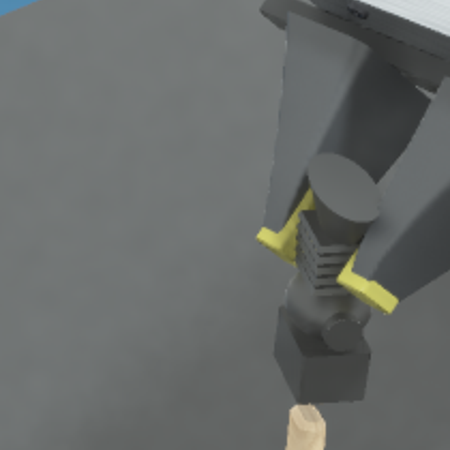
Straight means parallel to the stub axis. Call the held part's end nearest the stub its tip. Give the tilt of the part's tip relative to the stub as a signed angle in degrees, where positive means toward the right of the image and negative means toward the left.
-1.7°
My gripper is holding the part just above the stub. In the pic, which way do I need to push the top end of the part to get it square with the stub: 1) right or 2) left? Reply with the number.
2
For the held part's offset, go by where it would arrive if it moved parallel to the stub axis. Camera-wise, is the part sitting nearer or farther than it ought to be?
farther
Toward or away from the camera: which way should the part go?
Toward the camera
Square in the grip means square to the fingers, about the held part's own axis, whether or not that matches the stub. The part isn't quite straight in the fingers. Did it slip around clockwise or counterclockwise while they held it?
It slipped around clockwise, 22.2 degrees.
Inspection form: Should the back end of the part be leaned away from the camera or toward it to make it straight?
The back end should be leaned 6.3° away from the camera.
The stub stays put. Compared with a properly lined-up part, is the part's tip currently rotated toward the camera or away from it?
The tip is rotated 6.3° away from the camera.
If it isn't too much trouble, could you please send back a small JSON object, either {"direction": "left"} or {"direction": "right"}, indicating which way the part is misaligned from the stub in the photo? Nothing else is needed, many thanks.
{"direction": "right"}
